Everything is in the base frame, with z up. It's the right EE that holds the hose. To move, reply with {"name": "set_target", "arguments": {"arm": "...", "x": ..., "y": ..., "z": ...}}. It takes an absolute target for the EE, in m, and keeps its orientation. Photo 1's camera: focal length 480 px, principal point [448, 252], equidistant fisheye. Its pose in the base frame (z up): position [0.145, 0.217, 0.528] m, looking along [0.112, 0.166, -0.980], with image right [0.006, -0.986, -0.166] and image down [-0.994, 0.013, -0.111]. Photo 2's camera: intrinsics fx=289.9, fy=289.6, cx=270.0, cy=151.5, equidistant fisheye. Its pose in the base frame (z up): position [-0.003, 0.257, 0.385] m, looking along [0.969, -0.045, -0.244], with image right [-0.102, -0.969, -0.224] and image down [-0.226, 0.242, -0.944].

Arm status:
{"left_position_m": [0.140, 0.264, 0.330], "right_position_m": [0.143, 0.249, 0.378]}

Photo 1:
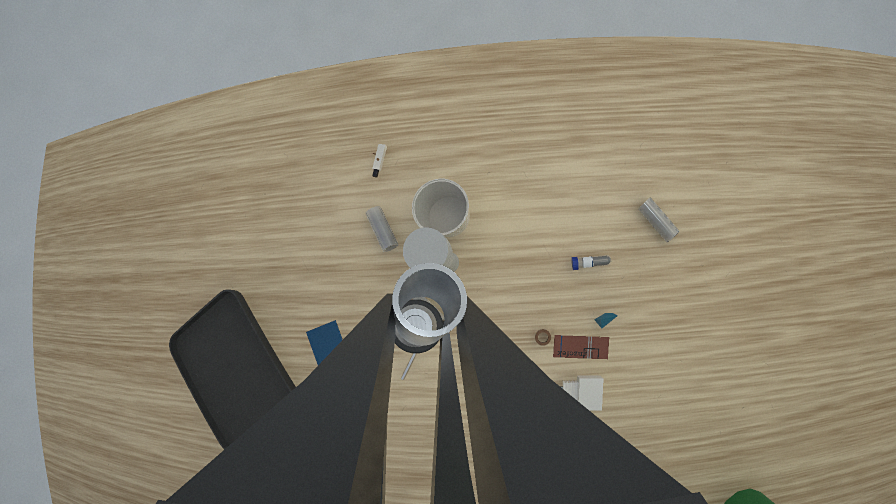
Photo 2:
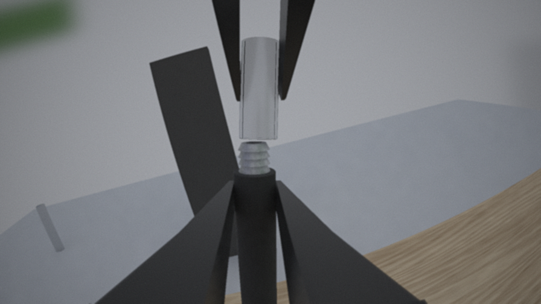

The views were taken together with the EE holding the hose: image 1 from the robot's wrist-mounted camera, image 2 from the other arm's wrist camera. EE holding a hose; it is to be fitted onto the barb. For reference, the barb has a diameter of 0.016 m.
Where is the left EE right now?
[0.140, 0.264, 0.330]

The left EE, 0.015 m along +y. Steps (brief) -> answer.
Now at [0.140, 0.264, 0.330]
Move by [0.000, 0.015, 0.000]
x: 0.140 + 0.000 = 0.140
y: 0.264 + 0.015 = 0.279
z: 0.330 + 0.000 = 0.330
So: {"name": "set_target", "arguments": {"arm": "left", "x": 0.140, "y": 0.279, "z": 0.330}}
